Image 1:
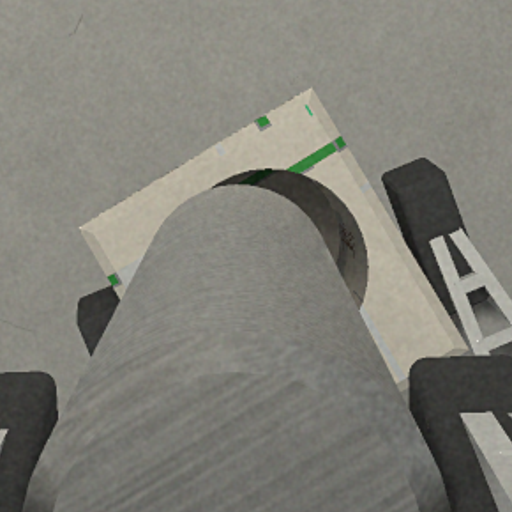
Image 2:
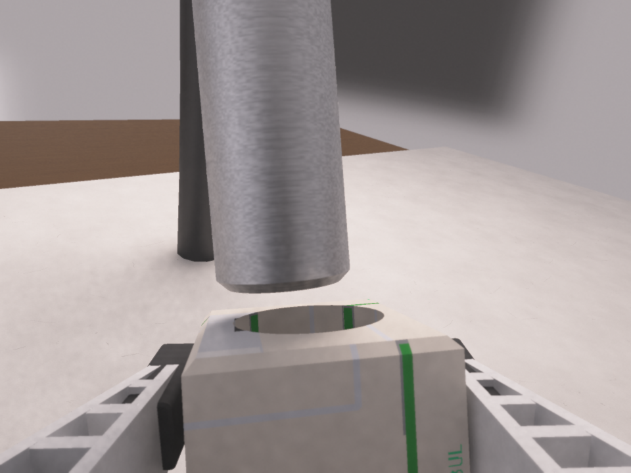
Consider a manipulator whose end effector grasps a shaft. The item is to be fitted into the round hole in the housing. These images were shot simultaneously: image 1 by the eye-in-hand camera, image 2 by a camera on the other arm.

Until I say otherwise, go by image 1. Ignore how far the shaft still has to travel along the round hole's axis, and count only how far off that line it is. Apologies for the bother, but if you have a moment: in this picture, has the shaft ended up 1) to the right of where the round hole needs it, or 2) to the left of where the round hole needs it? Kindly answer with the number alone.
2
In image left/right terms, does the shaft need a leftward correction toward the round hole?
No
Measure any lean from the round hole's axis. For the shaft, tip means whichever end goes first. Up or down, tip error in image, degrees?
Up 3°
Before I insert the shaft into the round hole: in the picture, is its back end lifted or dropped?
Dropped
